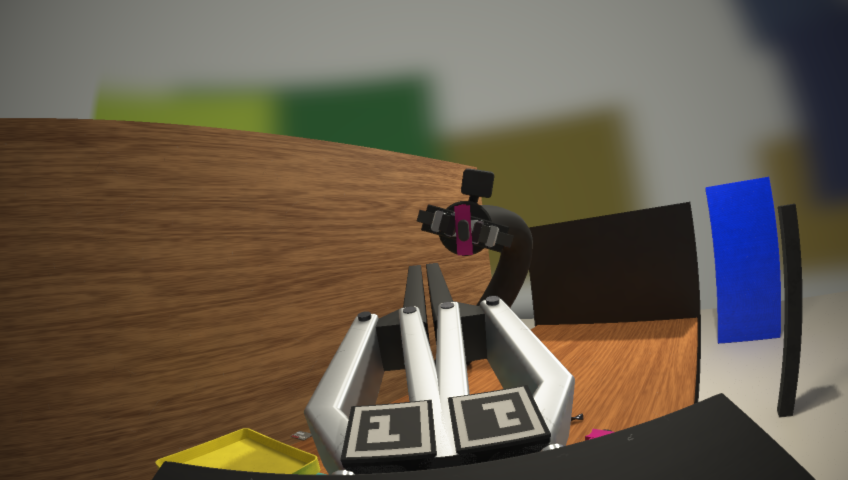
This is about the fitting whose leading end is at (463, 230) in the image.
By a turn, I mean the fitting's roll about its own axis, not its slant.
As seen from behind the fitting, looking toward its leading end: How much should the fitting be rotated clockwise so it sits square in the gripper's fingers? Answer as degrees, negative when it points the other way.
-19
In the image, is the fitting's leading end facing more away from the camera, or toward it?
Toward
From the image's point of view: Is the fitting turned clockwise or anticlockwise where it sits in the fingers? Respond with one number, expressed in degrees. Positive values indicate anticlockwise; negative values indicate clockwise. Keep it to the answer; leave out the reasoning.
19
